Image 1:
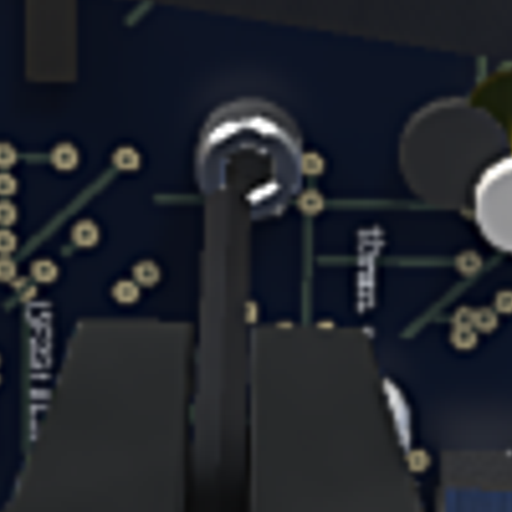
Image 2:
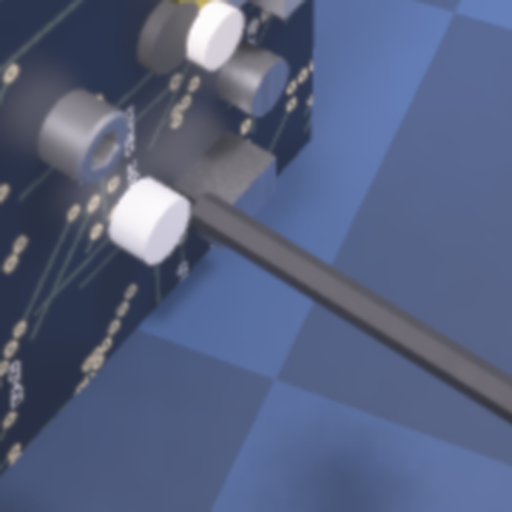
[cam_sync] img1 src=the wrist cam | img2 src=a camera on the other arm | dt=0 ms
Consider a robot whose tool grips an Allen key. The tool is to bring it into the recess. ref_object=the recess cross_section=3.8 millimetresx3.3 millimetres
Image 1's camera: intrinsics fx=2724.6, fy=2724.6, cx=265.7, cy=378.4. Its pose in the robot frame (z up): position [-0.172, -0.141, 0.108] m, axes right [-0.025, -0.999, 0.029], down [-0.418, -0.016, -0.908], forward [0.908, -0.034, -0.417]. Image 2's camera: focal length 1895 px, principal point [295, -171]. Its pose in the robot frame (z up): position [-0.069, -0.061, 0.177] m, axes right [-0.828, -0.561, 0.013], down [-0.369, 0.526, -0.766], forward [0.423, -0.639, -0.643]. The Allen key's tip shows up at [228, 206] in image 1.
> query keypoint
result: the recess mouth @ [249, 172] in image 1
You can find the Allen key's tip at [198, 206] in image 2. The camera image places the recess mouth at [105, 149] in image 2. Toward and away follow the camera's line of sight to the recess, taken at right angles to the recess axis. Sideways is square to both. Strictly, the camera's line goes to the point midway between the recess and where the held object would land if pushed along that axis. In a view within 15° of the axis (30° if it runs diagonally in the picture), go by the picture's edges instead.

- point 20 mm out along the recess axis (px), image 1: [248, 282]
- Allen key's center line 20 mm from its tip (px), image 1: [223, 337]
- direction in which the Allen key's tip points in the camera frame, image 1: [0.00, -0.45, 0.89]
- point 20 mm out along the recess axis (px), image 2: [282, 253]
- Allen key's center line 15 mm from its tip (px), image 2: [338, 293]
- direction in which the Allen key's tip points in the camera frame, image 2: [-0.81, -0.41, 0.42]
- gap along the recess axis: 11.9 mm
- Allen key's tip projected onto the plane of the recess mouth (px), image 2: [94, 145]
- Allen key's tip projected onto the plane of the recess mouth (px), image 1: [229, 145]

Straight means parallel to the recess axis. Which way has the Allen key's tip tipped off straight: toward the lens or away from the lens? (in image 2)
Toward the lens, by 2°.

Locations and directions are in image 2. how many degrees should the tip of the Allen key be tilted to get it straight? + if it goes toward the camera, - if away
-2°

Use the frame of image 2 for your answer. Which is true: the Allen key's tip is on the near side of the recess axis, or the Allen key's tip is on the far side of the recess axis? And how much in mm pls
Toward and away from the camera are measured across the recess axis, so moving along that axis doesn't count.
2.5 mm to the near side

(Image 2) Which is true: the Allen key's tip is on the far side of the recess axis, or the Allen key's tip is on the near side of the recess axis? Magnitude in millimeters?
2.5 mm to the near side
